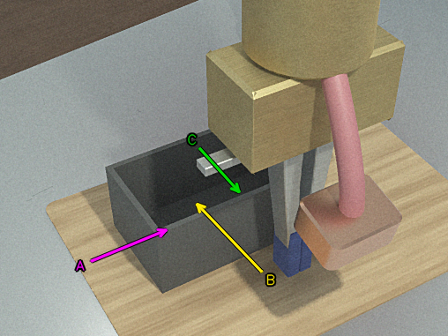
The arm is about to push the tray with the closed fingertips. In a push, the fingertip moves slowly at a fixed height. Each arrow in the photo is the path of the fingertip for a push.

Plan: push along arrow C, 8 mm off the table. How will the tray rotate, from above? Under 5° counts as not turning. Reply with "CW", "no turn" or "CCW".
CW
